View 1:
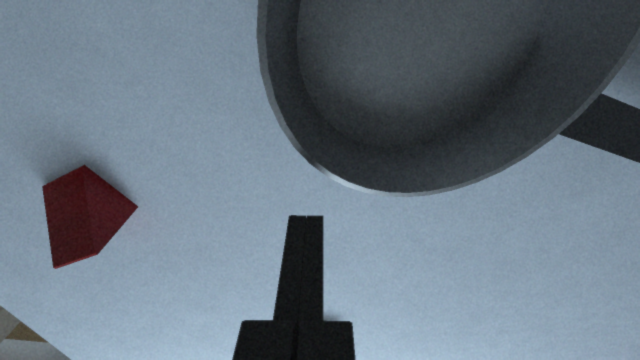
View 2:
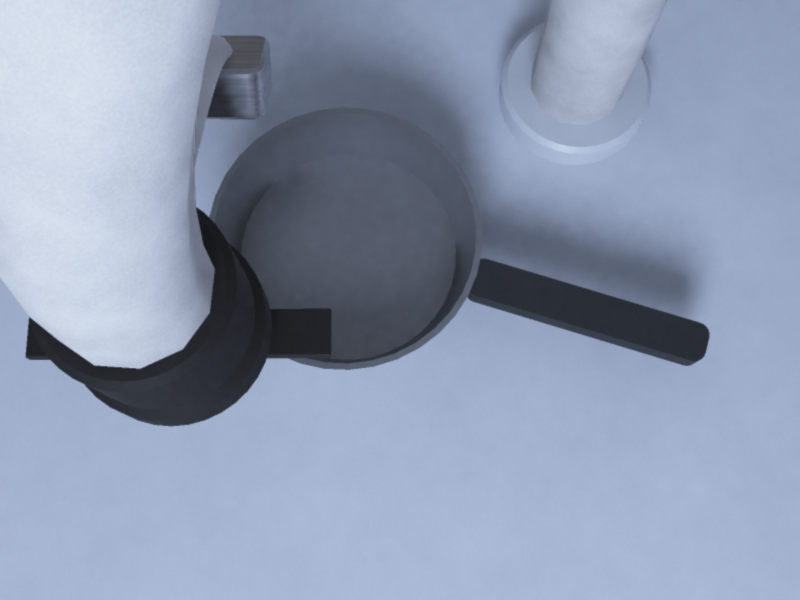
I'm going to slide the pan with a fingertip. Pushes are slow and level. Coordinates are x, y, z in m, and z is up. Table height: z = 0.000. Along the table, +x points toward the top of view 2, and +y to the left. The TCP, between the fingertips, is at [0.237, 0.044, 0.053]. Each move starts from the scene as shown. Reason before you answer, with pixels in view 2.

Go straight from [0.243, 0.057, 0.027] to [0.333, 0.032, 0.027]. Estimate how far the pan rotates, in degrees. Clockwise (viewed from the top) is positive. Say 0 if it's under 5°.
Center of mass: [363, 253]
Path: [215, 376] to [266, 221]
Looking along the push, its line passes 0.057 m left of the center of mass.
Pushing on the left turns it clockwise.
Answer: 33

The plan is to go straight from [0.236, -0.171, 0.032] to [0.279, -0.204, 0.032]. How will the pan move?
Center of mass: [363, 253]
Path: [636, 389] to [691, 310]
Looking along the push, its line passes 0.167 m right of the center of mass.
Pushing on the right turns it counterclockwise.
Answer: It slides, and turns counterclockwise by about 10° (seen from above).

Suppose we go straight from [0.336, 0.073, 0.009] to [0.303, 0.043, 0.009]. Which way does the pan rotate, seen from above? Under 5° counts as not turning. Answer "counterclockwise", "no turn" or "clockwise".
Center of mass: [363, 253]
Path: [200, 226] to [249, 280]
Looking along the push, its line passes 0.059 m right of the center of mass.
Pushing on the right turns it counterclockwise.
Answer: counterclockwise

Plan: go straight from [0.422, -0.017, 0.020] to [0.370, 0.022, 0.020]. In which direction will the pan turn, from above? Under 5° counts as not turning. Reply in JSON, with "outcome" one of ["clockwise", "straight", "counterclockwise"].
Center of mass: [363, 253]
Path: [355, 83] to [286, 164]
Looking along the push, its line passes 0.068 m right of the center of mass.
Pushing on the right turns it counterclockwise.
Answer: {"outcome": "counterclockwise"}

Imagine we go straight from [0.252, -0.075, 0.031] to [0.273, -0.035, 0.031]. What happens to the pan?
Center of mass: [363, 253]
Path: [457, 359] to [384, 322]
Looking along the push, its line passes 0.034 m left of the center of mass.
Pushing on the left turns it clockwise.
Answer: It slides, and turns clockwise by about 15° (seen from above).

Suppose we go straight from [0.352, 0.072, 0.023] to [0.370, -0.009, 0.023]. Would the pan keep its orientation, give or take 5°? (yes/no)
Center of mass: [363, 253]
Path: [198, 191] to [340, 161]
Looking along the push, its line passes 0.055 m left of the center of mass.
Pushing on the left turns it clockwise.
Answer: no

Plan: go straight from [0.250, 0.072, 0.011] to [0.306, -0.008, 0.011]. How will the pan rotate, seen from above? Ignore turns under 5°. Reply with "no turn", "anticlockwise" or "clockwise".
Center of mass: [363, 253]
Path: [193, 369] to [338, 274]
Looking along the push, its line passes 0.001 m right of the center of mass.
That leaves almost no lever to turn it.
Answer: no turn
